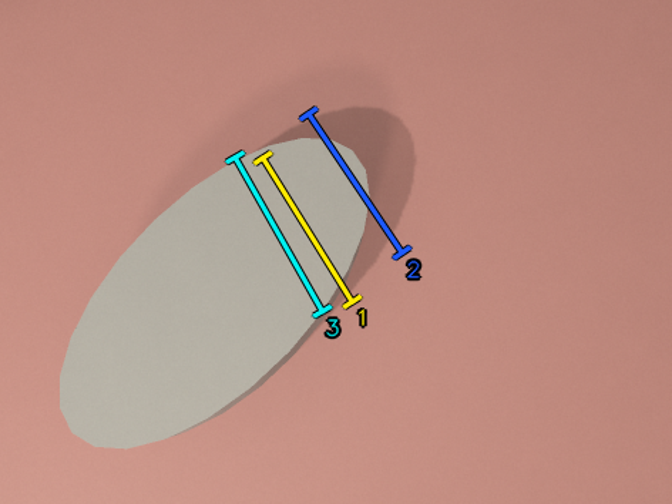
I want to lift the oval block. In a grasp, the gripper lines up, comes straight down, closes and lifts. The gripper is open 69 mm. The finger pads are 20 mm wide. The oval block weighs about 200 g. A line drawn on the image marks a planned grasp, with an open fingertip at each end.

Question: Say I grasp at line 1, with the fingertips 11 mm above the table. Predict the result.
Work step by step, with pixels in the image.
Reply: Open fingertips: [262, 158] and [352, 301]
Way in: clear.
The fingers overlap it by 19 mm from their tips.
Width at the pads: 63 mm
Once gripped, the pads press on it about 15° from head-on.
Weight: about 200 g
Center of mass: [227, 289], 39 mm horizontally from the middle of where it's gripped
The pads can hold that.
Answer: It's held firmly, and lifts cleanly.
